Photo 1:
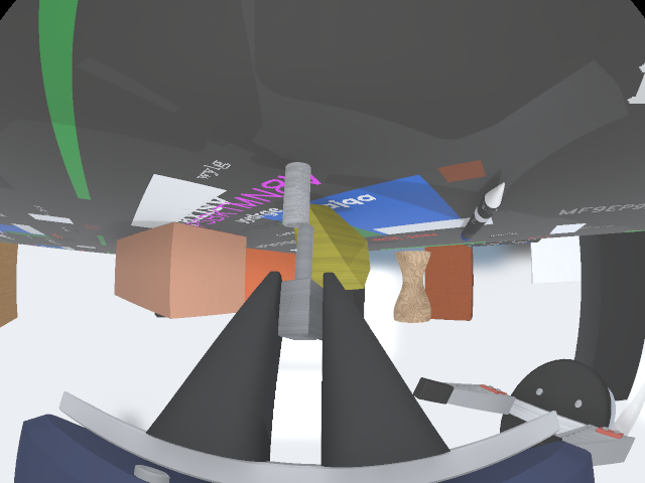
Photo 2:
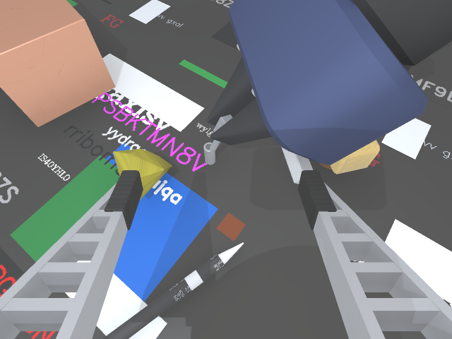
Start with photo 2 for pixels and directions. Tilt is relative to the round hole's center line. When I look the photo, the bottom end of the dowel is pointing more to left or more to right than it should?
left

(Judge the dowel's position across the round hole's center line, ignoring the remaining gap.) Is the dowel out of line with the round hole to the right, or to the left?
right

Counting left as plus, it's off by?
-2 mm

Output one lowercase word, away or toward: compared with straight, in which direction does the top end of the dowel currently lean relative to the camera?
away

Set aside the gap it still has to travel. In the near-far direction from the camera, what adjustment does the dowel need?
Move it farther from the camera.

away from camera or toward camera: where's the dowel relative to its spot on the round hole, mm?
toward camera, 3 mm

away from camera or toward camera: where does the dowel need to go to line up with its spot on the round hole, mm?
away from camera, 3 mm
